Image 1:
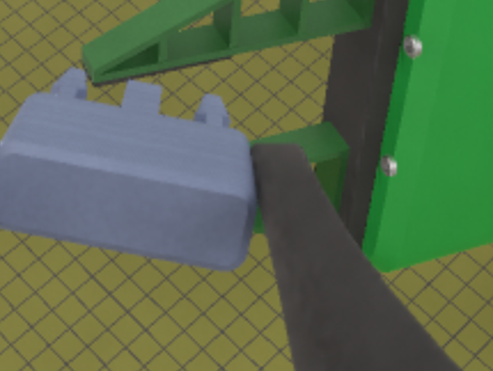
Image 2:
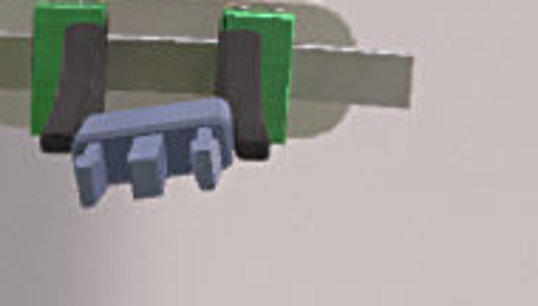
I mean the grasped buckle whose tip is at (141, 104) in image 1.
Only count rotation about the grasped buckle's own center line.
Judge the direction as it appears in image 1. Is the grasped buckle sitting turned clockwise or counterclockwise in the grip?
Clockwise

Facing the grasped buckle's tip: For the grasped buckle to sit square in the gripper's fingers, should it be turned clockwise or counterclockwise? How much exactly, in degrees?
Clockwise, 10.8°

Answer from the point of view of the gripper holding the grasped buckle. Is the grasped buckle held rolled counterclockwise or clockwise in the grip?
Clockwise

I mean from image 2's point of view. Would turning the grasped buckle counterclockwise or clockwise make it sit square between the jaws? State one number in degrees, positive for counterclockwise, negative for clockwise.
-10.8
